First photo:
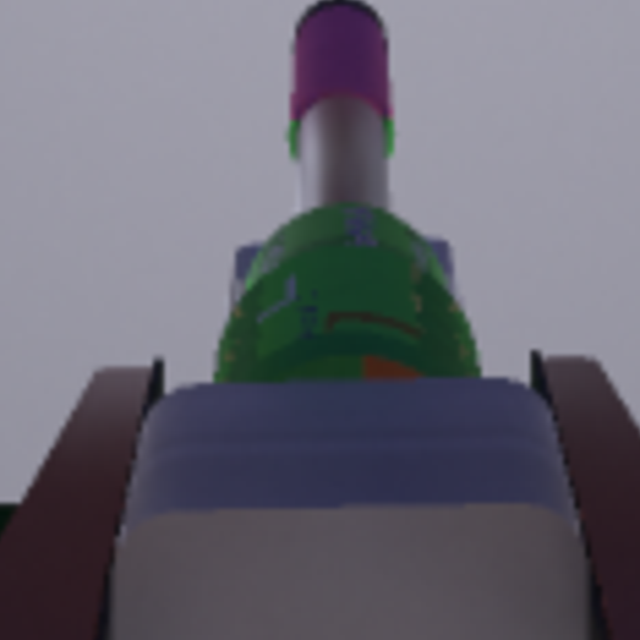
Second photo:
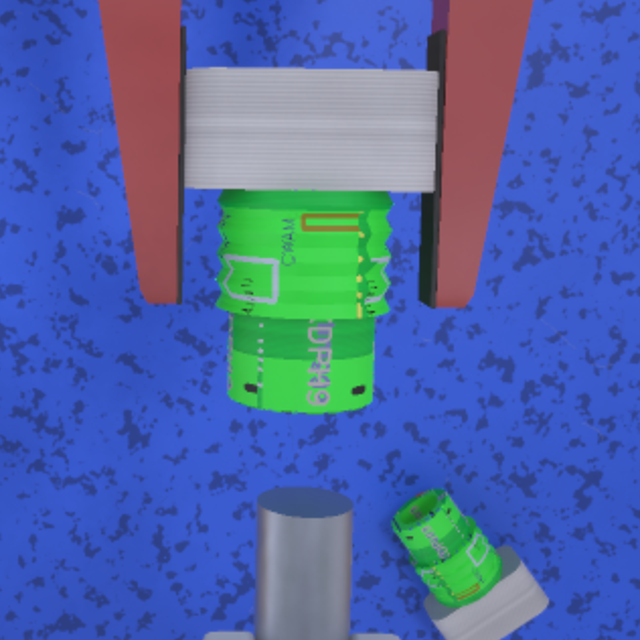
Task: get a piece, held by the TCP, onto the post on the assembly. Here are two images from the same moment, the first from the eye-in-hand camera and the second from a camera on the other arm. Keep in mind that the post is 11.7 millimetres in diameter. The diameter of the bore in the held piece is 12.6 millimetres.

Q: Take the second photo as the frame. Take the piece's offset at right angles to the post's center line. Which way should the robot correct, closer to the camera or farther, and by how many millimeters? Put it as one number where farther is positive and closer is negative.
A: -10.5 mm

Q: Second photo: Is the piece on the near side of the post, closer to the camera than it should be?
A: No
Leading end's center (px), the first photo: [346, 301]
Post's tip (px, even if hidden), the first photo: [344, 351]
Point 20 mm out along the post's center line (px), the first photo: [345, 479]
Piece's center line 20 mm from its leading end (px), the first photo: [348, 433]
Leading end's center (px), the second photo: [299, 396]
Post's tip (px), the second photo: [304, 501]
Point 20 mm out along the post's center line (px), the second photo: [309, 337]
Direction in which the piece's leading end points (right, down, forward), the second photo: [-0.01, 1.00, 0.09]
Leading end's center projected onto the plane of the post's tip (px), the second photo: [297, 475]
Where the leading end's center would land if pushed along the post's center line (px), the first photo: [345, 247]
